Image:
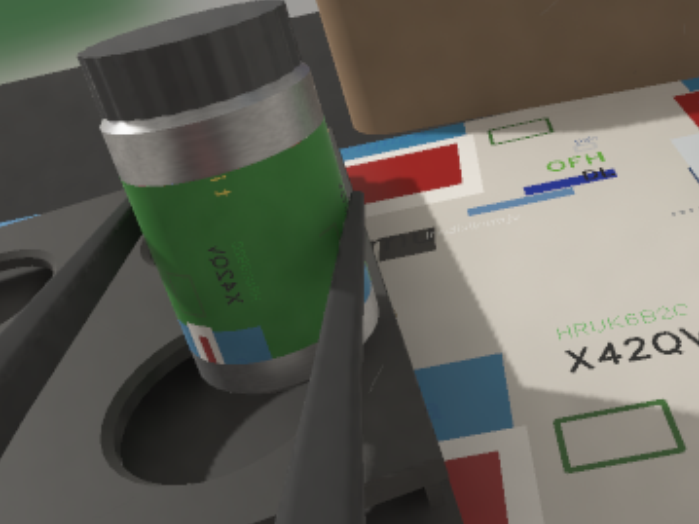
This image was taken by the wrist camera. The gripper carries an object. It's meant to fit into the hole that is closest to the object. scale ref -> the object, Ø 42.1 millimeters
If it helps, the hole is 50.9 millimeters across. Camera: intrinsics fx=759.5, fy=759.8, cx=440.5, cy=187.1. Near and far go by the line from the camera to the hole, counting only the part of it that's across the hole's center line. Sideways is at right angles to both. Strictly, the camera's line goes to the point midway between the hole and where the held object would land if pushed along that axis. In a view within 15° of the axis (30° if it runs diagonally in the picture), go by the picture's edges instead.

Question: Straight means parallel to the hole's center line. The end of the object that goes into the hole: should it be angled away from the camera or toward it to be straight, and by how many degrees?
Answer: Away from the camera, 5°
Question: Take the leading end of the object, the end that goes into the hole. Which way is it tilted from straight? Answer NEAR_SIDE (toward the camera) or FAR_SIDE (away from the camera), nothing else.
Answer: NEAR_SIDE
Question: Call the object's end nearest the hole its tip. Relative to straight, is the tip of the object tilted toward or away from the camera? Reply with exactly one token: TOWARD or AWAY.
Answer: TOWARD
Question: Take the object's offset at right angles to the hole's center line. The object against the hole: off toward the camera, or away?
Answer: away
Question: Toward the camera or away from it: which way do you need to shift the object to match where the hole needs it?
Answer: Toward
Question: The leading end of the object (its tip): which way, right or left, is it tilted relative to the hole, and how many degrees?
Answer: Left, 3°
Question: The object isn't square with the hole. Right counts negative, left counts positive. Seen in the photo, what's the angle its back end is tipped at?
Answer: -3°
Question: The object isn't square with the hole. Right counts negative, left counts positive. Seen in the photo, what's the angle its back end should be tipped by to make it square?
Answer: 3°
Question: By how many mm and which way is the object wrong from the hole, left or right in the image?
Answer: 17.2 mm right
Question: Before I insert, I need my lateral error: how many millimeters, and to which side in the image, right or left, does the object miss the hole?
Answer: 17.2 mm, right
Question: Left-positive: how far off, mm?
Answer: -17.2 mm
